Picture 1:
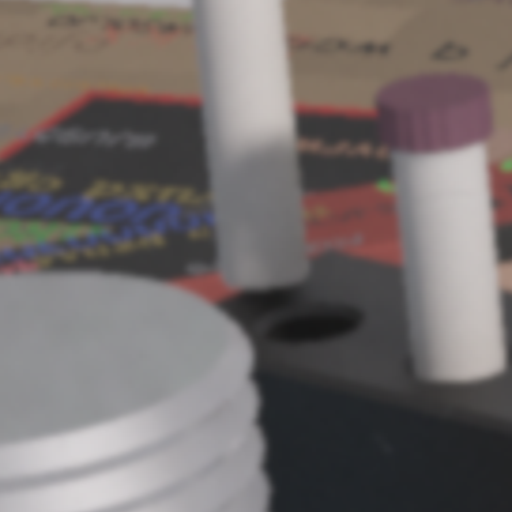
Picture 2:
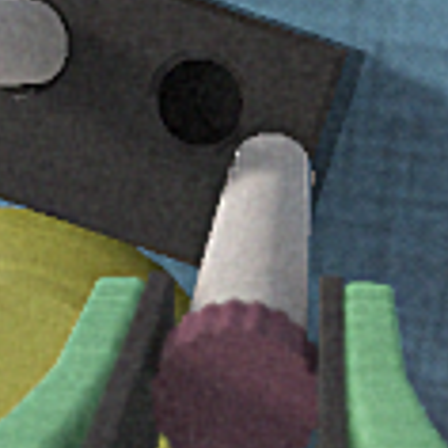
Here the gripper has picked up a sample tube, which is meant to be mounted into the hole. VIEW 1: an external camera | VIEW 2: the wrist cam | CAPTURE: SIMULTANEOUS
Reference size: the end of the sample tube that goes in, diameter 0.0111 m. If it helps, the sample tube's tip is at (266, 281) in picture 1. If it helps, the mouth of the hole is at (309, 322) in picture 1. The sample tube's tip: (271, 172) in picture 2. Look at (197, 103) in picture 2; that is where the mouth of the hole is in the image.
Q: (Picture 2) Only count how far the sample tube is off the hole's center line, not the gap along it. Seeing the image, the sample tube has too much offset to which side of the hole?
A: The right
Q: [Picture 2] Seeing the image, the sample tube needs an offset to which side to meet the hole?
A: The left
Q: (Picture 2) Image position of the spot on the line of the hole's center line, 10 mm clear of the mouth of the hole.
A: (181, 106)
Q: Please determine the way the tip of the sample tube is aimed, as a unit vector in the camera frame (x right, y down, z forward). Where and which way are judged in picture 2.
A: [-0.02, -0.46, 0.89]
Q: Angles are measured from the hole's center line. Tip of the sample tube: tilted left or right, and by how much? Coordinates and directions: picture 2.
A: Left by 5°
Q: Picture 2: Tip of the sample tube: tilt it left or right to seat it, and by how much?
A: Right by 5°
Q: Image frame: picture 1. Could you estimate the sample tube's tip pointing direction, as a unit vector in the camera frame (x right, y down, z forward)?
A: [0.08, 0.96, 0.25]
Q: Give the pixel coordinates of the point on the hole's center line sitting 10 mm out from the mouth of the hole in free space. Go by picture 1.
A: (301, 247)
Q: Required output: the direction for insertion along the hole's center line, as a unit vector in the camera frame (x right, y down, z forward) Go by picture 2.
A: [0.07, -0.28, 0.96]
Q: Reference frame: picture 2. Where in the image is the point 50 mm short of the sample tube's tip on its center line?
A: (245, 339)
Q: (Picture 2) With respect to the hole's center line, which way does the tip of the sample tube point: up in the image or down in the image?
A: Up
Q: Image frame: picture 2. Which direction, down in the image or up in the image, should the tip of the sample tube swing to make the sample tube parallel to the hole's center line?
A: Down
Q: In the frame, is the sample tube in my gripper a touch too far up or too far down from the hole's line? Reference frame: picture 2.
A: down
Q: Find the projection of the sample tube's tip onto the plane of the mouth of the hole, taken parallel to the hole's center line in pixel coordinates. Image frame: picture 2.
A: (273, 171)
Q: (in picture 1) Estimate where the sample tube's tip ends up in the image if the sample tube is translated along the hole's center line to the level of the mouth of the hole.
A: (267, 291)
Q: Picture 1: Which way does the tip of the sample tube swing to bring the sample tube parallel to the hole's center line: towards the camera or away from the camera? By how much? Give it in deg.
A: Away, 12°
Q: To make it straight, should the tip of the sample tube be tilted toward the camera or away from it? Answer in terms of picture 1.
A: The tip should be tilted 12° away from the camera.
